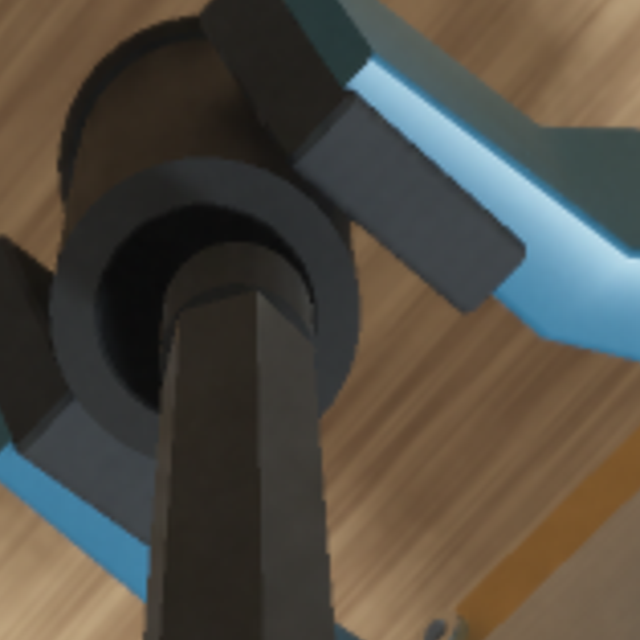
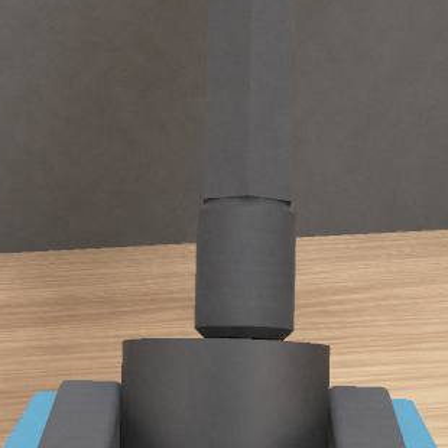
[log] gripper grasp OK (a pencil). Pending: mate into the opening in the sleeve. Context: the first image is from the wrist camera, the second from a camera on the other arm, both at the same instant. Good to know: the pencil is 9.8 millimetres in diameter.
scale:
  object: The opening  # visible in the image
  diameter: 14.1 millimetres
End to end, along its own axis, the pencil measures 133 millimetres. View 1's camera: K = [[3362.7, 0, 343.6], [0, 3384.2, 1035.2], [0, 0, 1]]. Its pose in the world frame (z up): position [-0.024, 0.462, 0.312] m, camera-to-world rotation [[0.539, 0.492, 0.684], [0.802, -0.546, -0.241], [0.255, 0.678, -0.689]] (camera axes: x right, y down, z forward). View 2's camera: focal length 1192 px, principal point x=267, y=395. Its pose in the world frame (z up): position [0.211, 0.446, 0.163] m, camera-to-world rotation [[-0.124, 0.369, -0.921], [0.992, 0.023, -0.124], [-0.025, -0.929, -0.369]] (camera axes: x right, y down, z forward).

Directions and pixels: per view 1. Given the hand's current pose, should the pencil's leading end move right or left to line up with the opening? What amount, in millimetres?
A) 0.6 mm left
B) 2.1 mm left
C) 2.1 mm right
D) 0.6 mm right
B

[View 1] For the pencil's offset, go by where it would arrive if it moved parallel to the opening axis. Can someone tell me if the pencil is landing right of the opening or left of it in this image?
It's landing right of it.

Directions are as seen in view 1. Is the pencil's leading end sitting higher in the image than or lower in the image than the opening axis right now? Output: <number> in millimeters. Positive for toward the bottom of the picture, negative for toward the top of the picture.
-0.3

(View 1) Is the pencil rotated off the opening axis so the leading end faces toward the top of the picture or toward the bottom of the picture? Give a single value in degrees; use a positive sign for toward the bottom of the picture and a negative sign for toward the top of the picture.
0
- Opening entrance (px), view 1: x=205, y=316
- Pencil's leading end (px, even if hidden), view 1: x=237, y=312
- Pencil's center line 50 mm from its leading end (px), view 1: x=237, y=549
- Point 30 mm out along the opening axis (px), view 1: x=202, y=445
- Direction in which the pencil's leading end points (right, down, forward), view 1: [-0.03, -0.44, 0.90]
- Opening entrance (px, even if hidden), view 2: x=226, y=344
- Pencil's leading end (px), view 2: x=243, y=339
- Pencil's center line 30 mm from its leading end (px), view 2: x=250, y=35
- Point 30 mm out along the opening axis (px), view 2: x=233, y=43
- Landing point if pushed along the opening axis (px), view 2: x=243, y=344
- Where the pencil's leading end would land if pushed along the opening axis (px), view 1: x=237, y=311
